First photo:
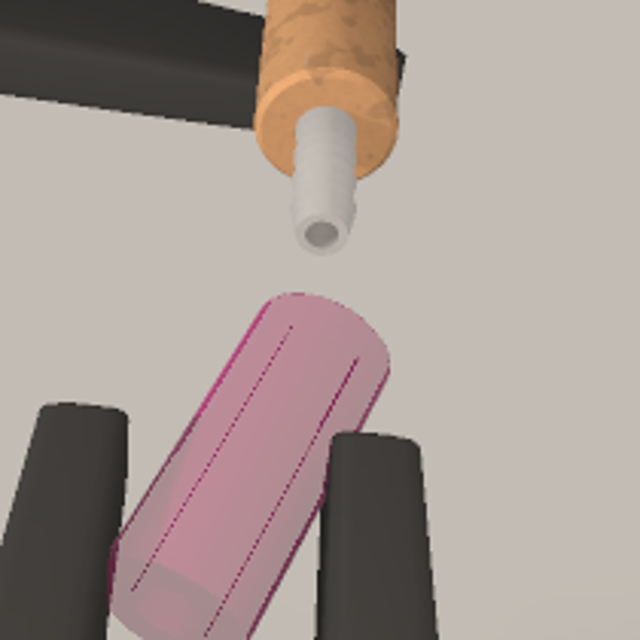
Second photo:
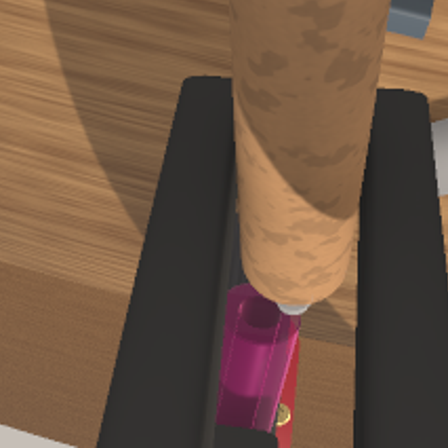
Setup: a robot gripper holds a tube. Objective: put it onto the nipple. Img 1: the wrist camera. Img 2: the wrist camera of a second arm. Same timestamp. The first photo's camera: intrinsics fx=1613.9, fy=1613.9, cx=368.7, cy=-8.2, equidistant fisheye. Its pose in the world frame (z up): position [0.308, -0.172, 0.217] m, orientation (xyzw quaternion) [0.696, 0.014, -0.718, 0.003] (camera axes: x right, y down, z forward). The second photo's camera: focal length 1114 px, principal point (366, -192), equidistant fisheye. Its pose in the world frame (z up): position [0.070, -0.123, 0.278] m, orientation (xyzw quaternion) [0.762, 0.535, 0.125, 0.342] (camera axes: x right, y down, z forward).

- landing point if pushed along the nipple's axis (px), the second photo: (259, 291)
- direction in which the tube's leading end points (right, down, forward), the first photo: [0.36, -0.53, 0.77]
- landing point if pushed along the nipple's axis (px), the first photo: (326, 277)
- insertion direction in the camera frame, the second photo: [0.07, -0.71, -0.70]
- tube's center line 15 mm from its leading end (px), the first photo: (241, 488)
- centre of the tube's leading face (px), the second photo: (260, 312)
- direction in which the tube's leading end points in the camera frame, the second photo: [0.21, -0.90, -0.39]
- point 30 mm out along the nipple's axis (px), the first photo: (310, 523)
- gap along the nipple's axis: 8.0 mm
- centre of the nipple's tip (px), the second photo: (293, 300)

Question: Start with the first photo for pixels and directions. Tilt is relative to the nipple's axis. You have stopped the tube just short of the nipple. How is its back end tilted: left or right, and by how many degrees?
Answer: Left, 21°

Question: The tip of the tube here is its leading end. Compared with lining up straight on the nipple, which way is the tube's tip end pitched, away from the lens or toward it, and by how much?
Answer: Toward the lens, 6°

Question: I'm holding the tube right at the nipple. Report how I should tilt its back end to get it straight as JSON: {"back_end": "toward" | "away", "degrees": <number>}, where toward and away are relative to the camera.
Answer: {"back_end": "toward", "degrees": 6}
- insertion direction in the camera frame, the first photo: [0.00, -0.50, 0.87]

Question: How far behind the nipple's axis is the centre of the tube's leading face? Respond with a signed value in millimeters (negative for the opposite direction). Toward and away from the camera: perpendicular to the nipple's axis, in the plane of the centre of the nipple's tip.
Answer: 4.3
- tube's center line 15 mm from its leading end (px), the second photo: (245, 376)
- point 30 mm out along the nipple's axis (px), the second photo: (289, 368)
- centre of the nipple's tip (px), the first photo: (322, 234)
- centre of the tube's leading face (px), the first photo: (323, 344)

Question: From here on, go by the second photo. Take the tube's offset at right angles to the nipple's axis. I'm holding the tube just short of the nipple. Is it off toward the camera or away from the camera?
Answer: It's off away from the camera.

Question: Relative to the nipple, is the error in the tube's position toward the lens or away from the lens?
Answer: Away from the lens

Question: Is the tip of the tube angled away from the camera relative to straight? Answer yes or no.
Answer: yes

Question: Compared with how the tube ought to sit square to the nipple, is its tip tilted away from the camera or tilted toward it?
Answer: Away from the camera
